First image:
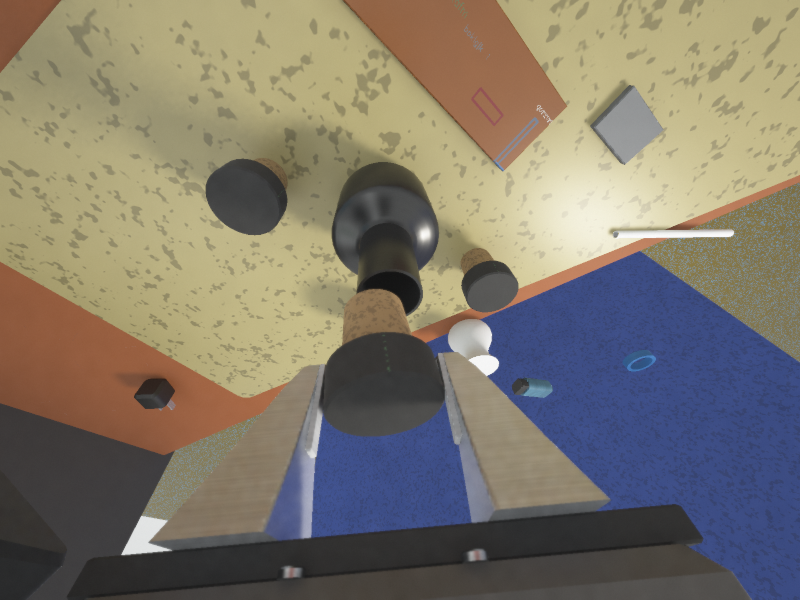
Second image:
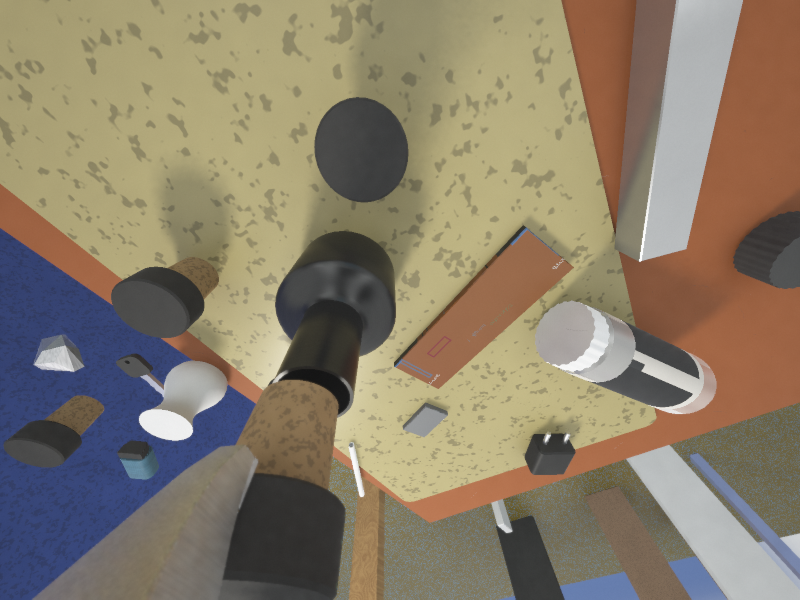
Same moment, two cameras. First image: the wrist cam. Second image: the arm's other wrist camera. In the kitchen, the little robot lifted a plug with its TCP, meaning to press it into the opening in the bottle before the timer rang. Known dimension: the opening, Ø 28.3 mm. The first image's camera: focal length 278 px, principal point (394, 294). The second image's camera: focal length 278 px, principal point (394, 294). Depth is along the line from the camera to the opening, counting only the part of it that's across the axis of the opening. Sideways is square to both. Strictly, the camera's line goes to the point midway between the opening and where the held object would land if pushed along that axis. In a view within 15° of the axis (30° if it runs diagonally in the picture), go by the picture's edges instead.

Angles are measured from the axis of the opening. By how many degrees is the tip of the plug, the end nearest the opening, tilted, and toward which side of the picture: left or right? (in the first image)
5° to the left
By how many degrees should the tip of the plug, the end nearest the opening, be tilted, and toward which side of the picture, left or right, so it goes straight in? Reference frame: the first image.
5° to the right
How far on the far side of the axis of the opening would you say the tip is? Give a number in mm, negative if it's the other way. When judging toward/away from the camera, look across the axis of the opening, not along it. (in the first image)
0.5
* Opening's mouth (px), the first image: (389, 296)
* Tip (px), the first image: (373, 311)
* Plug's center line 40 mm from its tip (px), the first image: (384, 396)
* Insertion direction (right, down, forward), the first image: [-0.06, -0.64, 0.77]
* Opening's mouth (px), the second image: (312, 395)
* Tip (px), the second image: (300, 404)
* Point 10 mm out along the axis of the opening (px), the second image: (306, 419)
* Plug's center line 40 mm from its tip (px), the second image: (250, 567)
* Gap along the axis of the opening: 9.5 mm
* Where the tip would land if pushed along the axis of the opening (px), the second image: (307, 382)
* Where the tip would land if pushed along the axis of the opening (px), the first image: (373, 297)
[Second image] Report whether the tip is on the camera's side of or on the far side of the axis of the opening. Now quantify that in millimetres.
Camera's side, 6.6 mm
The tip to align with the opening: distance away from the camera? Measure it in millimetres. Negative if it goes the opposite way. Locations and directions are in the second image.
6.6
